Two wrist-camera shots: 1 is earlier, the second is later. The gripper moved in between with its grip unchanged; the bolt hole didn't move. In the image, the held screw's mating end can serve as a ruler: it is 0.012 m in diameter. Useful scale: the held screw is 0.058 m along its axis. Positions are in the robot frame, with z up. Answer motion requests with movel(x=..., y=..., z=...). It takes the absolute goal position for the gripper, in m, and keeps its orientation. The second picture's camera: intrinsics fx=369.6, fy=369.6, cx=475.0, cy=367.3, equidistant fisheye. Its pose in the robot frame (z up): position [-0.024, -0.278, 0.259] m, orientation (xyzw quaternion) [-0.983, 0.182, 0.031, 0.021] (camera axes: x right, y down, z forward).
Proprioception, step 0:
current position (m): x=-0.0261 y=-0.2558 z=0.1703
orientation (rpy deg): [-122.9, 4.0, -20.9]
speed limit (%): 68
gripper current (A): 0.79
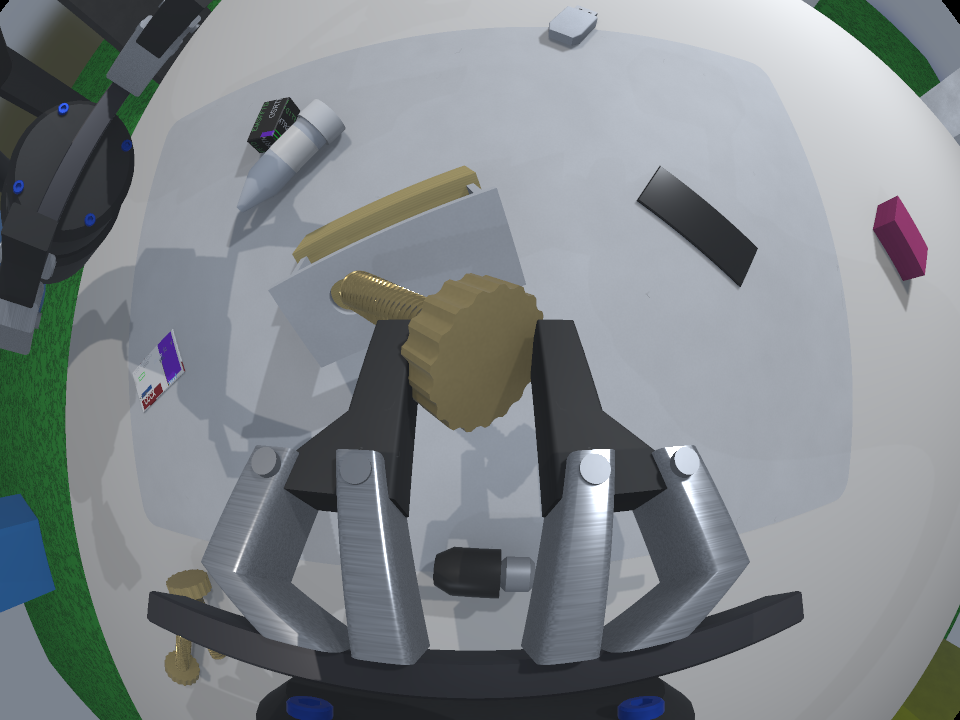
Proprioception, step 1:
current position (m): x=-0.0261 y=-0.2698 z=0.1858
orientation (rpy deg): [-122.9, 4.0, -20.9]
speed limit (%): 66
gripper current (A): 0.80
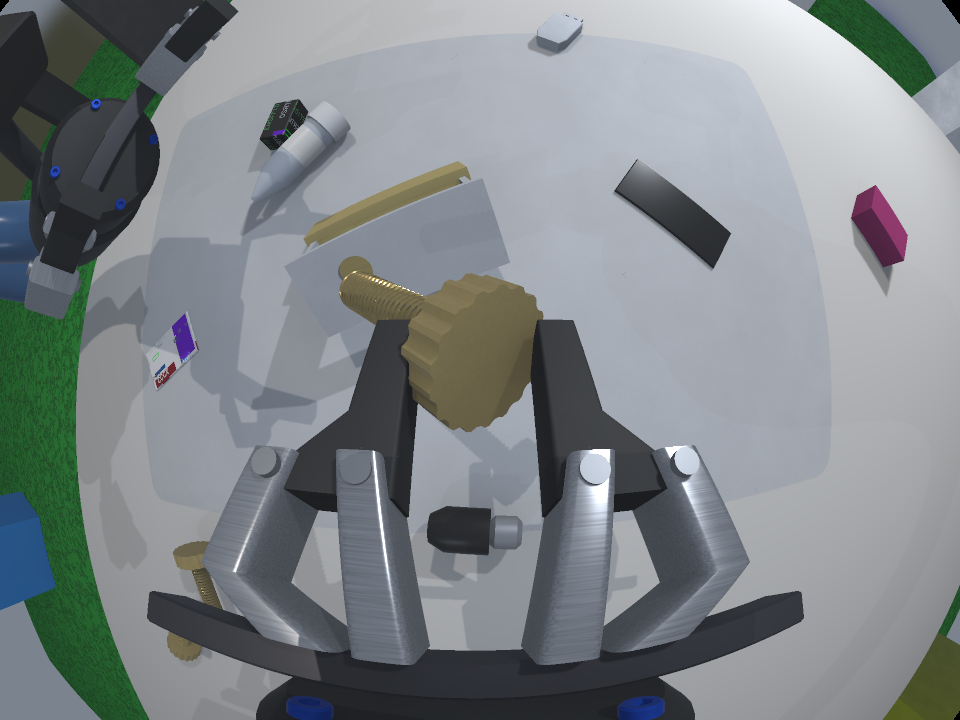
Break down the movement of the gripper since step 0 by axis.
x=0.0000 y=-0.0140 z=0.0155
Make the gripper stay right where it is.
movel(x=-0.0261, y=-0.2698, z=0.1858)
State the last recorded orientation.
[-122.9, 4.0, -20.9]
